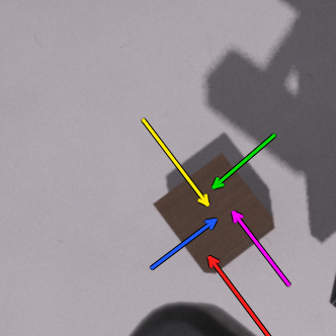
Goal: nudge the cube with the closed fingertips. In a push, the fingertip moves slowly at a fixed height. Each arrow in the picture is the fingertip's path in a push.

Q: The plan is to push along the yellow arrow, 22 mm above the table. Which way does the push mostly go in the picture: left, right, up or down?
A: down

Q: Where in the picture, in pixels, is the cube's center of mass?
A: (218, 217)

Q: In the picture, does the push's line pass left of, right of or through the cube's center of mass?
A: Through it

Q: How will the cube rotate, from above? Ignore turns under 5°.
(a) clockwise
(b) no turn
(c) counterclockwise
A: b
